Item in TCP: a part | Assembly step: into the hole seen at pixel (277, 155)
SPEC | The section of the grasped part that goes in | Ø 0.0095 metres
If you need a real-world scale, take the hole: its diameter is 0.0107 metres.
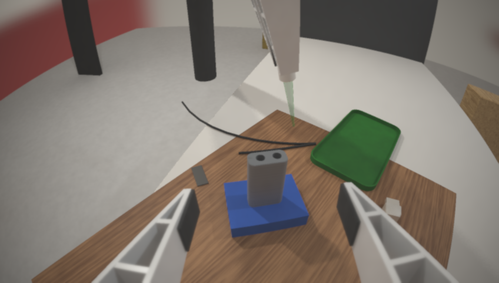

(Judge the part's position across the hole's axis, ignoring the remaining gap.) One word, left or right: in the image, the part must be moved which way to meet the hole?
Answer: left
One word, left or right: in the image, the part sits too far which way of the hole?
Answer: right
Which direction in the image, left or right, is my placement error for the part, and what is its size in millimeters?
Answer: Right, 14.2 mm
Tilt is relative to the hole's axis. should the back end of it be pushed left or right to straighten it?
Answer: right
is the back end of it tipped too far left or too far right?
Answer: left
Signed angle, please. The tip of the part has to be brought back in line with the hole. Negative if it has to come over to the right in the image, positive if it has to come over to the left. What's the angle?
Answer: 12°
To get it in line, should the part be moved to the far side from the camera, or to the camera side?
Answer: To the camera side, 5.2 mm.
